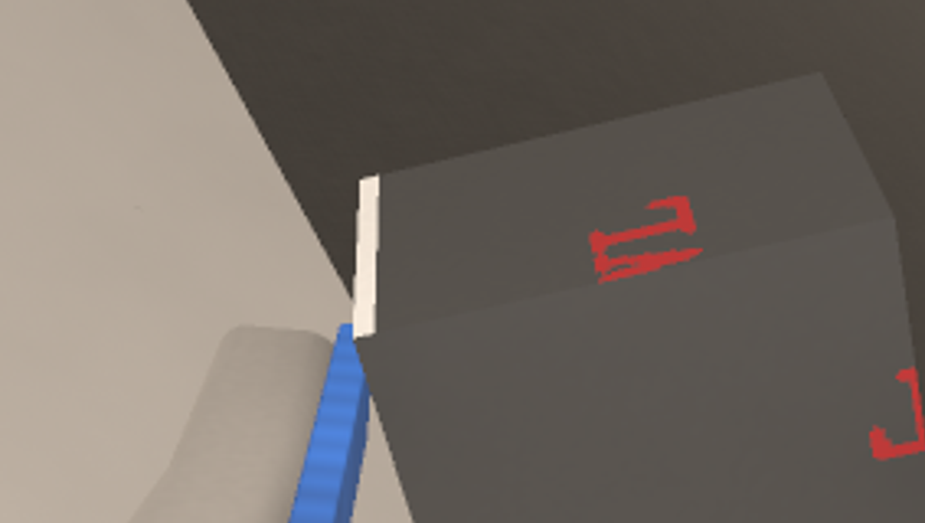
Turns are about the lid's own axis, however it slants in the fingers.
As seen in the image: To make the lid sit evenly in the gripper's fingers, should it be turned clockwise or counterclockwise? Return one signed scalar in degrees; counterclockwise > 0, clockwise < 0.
-18
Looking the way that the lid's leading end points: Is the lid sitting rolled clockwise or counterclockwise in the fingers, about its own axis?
counterclockwise
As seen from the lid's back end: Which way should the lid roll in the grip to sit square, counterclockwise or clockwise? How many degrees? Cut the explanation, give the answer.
18° clockwise
